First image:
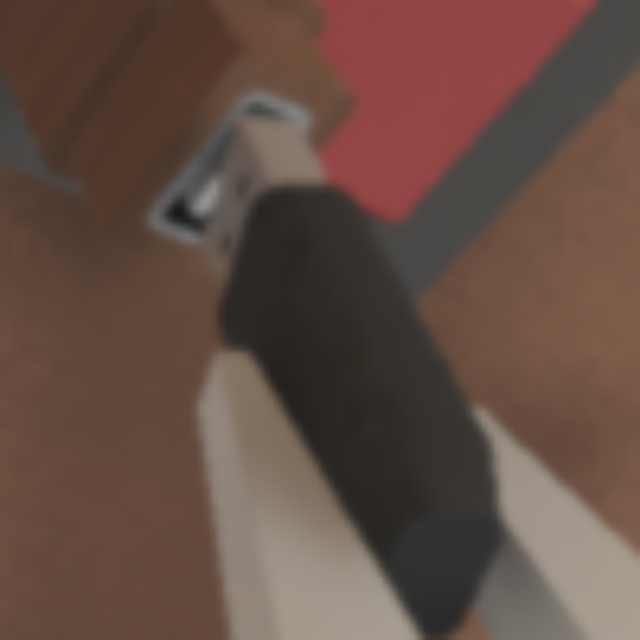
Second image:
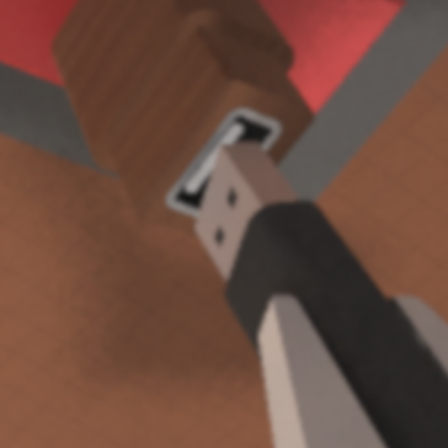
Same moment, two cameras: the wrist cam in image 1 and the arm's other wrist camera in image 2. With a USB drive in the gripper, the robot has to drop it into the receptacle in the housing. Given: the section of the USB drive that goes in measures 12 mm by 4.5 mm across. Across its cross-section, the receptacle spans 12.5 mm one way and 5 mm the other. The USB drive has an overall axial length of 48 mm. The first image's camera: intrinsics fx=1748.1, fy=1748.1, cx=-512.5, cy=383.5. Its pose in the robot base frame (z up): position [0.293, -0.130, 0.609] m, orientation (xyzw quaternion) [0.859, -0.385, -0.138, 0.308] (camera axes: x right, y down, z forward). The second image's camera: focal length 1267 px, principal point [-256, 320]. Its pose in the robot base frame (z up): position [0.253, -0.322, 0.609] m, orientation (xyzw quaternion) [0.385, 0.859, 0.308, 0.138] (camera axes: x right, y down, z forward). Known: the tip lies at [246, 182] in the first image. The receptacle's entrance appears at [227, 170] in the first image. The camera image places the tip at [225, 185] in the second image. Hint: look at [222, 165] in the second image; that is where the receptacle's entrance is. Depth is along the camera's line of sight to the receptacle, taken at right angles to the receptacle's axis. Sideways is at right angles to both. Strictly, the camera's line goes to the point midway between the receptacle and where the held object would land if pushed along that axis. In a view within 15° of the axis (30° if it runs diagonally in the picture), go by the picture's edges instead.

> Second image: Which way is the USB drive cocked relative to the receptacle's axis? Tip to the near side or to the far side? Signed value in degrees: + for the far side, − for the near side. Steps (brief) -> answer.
Tip at [225, 185]
30 mm back along its center line: [347, 370]
If it were straight, that would be at [317, 360]
The difference has a component of 22.9 px to the far side
At about 7.31 px/mm, that's 22.9 / 7.31 = 3.1 mm
Its tail end leans asin(3.1 / 30) = 6° that way, so its tip points to the near side
=> -6
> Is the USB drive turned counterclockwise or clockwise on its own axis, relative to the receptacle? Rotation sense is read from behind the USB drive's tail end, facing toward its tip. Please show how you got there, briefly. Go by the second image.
Across its tip, its midline runs from [206, 187] to [244, 184]
Matched to the receptacle, that would run from [209, 180] to [240, 190]
So it's rolled about 23° counterclockwise
=> Counterclockwise
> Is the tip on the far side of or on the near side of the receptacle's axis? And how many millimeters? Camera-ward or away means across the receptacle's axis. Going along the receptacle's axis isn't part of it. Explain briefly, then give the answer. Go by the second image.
The second image: tip at [225, 185], receptacle at [222, 165]
The first image: tip at [246, 182], receptacle at [227, 170]
Let g be the gap along the axis, d the offset away from the second image's camera, and s the offset to the right in the second image
s ≈ -0.8 mm
In the second image it looks 2.2 mm out along the axis: 0.61 g + 0.79 d = 2.2
In the first image it looks 1.5 mm out along the axis: 0.63 g - 0.78 d - 0.04 s = 1.5
Solving: g = 3.0 mm, d = 0.5 mm
=> Far side, 0.5 mm
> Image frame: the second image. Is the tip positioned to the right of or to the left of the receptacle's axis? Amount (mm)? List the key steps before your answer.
Tip at [225, 185], receptacle at [222, 165]
Gap along the axis ≈ 3.0 mm
Pushed straight in, it lands at [217, 171]
Its miss has a component of 7.0 px left
Scale that way ≈ 9.33 px/mm
Offset = 7.0 / 9.33 = 0.8 mm
=> Left, 0.8 mm
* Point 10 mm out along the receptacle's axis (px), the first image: [269, 239]
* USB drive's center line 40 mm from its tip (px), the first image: [394, 498]
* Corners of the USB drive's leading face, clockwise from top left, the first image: [237, 114], [295, 117], [255, 246], [200, 242]
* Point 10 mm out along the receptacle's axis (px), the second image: [249, 215]
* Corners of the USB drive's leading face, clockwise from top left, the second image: [219, 142], [258, 140], [230, 226], [193, 228]
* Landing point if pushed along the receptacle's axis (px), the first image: [234, 162]
